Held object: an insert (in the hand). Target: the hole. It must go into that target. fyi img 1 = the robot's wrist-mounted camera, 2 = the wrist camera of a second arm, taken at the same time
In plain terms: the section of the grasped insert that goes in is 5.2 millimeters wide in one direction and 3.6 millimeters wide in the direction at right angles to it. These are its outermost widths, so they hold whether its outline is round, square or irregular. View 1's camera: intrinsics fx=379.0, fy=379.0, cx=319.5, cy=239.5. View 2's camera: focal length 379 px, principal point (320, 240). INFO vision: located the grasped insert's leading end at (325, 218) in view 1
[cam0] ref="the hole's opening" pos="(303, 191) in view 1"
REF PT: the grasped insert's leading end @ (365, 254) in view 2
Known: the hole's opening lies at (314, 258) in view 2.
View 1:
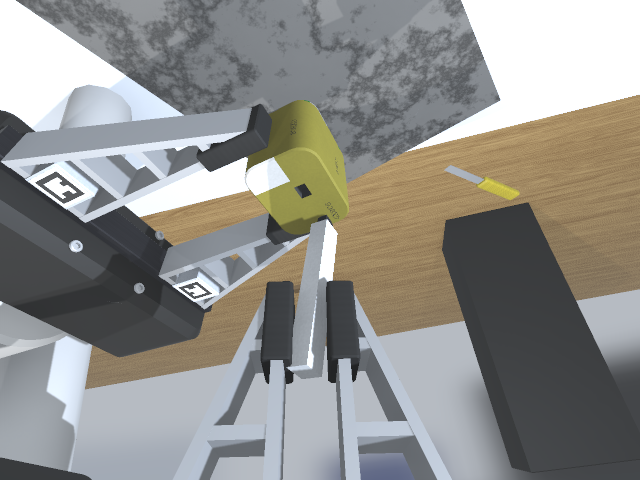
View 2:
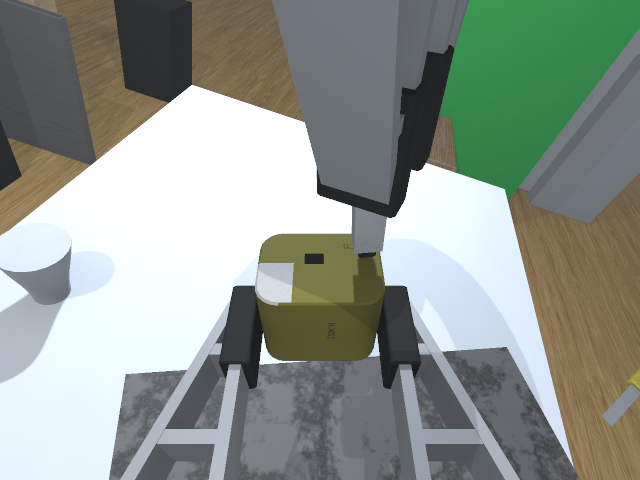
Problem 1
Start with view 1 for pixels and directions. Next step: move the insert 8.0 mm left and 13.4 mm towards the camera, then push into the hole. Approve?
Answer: Not yet. Tilt the insert's back end 8° right, pivoting on its tip. Roll it 3° clockwise, as seen from its back end. Then make that move, and push it straight in.
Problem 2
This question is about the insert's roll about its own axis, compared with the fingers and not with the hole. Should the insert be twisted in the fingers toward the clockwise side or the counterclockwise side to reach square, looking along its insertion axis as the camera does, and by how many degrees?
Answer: the clockwise side, 31 degrees
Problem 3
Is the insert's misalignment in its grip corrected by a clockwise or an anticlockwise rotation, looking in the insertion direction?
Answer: Clockwise
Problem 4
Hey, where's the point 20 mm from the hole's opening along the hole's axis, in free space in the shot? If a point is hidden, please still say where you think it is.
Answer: (302, 232)
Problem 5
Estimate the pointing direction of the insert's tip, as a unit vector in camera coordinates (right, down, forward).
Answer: [0.11, -0.74, 0.66]
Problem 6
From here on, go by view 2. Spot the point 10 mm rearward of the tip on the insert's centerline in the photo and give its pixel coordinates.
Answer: (367, 233)
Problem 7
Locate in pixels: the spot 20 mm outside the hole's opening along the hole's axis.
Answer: (313, 207)
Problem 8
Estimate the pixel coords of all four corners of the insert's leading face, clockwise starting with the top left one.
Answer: (359, 251), (371, 250), (372, 257), (360, 258)
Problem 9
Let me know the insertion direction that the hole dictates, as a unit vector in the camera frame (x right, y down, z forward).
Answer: [0.00, 0.71, 0.70]
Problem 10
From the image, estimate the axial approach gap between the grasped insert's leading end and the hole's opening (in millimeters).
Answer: 0.4
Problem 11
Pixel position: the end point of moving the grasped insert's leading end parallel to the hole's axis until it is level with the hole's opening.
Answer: (365, 255)
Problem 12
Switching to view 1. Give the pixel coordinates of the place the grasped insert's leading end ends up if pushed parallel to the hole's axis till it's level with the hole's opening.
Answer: (325, 217)
